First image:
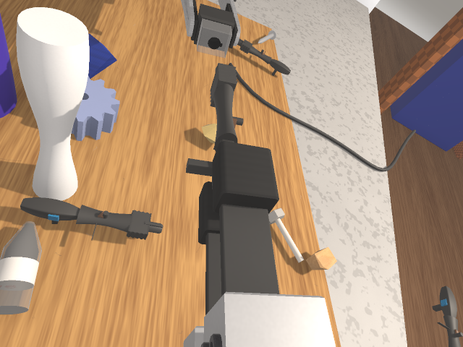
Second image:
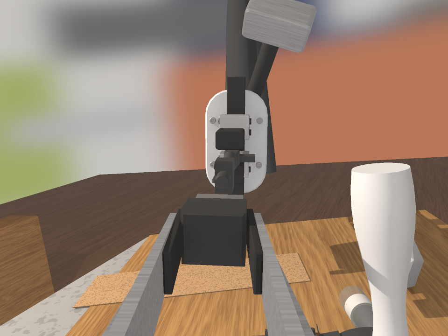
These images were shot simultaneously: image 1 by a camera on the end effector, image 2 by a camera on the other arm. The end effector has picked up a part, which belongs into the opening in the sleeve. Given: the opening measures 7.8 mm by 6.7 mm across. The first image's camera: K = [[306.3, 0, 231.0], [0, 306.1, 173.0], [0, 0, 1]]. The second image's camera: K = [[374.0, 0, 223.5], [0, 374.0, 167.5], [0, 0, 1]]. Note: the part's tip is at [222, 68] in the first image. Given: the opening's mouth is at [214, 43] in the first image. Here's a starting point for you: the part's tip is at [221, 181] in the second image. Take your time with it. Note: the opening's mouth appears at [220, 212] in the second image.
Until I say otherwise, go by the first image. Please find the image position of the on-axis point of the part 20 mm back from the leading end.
[223, 96]
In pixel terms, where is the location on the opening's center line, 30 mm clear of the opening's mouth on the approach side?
[215, 75]
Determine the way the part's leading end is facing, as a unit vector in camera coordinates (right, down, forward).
[-0.05, -0.78, 0.62]
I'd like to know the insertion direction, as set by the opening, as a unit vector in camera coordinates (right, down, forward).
[-0.05, -0.77, 0.63]
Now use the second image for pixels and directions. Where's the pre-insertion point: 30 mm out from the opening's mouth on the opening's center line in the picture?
[227, 190]
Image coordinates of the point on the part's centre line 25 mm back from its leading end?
[226, 170]
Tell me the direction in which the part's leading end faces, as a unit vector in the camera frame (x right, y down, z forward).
[-0.09, 0.19, -0.98]
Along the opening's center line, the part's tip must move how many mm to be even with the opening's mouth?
29 mm
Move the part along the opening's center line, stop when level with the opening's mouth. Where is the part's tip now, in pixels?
[214, 202]
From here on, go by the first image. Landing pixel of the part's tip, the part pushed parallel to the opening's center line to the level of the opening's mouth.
[220, 37]
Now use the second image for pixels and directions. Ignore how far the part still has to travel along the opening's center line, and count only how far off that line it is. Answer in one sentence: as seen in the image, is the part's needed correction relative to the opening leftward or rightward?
Its needed correction is rightward.
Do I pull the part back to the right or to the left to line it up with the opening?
right
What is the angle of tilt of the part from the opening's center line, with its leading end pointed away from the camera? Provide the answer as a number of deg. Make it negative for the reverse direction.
-1
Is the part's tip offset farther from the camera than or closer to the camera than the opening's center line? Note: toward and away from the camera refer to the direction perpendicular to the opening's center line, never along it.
closer
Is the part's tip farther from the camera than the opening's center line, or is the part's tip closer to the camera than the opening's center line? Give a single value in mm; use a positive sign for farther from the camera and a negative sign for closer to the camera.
-3
